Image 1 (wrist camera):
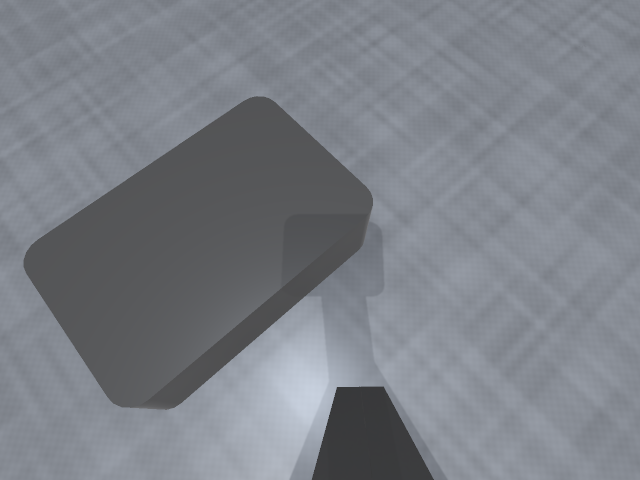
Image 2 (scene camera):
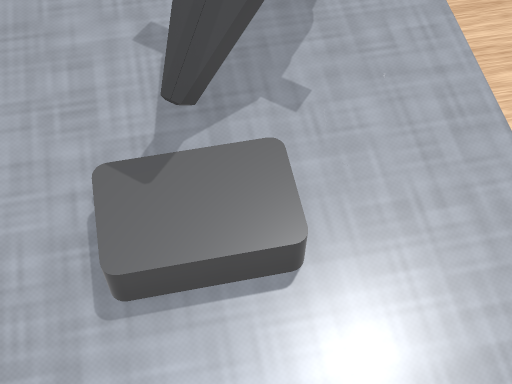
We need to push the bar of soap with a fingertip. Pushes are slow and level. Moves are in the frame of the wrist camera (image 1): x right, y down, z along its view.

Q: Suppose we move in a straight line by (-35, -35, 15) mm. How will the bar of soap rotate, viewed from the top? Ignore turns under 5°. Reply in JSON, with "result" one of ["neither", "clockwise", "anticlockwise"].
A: {"result": "neither"}

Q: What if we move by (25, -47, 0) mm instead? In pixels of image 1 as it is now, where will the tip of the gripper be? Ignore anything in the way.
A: (450, 234)
